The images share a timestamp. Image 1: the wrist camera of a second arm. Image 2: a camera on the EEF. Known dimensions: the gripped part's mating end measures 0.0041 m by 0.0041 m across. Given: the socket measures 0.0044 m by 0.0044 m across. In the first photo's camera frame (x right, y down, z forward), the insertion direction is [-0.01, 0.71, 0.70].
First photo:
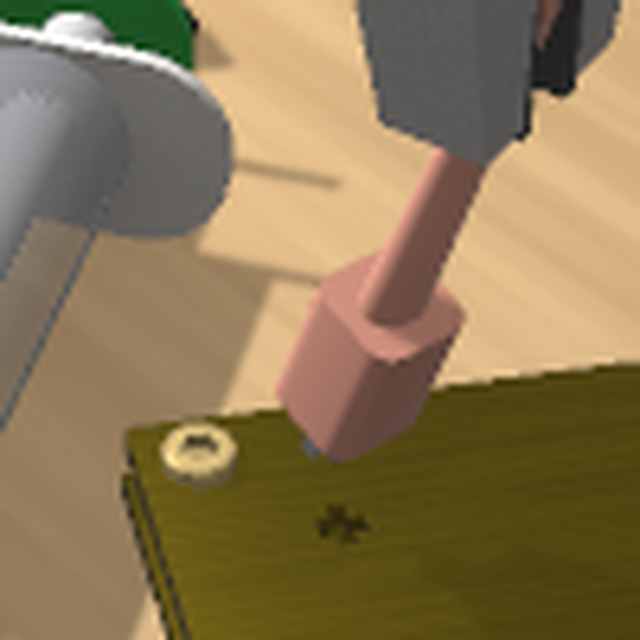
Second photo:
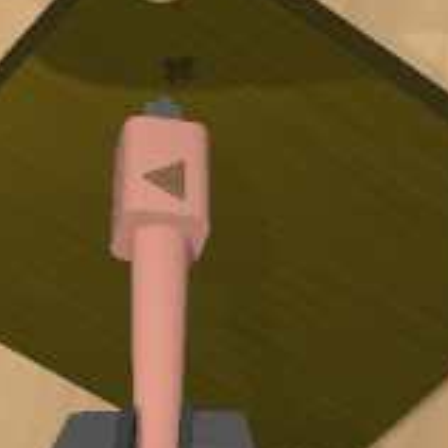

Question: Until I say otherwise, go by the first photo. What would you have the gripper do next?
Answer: Swing the gripped part's tail end 12° to the left and 7° further from the camera, pivoting on its tip. Roll it 26° clockwise, as seen from its tail end. Shift the gripped part 2.3 mm to the right and 0.8 mm further from the camera. Then guide it straight in.
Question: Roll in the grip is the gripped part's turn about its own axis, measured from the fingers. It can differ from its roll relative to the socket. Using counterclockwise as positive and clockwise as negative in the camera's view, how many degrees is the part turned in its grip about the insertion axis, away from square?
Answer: -15°
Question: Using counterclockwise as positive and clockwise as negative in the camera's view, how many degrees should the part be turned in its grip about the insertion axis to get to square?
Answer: +15°
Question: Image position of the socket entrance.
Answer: (343, 525)
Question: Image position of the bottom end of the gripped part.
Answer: (325, 444)
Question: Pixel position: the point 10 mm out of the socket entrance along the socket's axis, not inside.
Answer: (354, 441)
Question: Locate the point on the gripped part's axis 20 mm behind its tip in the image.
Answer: (397, 291)
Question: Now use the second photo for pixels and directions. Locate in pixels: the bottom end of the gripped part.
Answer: (162, 107)
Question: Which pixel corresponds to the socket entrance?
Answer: (178, 70)
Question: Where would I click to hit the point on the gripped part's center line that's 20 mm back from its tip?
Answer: (159, 248)
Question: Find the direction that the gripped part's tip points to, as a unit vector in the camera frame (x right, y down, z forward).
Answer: [-0.05, -0.66, 0.75]
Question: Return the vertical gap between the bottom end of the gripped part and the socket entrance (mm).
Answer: 10.1
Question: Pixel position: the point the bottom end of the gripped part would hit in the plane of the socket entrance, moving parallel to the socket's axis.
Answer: (163, 59)
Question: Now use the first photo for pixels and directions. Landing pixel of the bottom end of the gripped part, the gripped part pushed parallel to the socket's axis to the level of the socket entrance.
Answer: (315, 528)
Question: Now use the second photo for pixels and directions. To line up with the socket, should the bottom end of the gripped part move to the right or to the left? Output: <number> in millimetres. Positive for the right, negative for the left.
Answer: 1.9
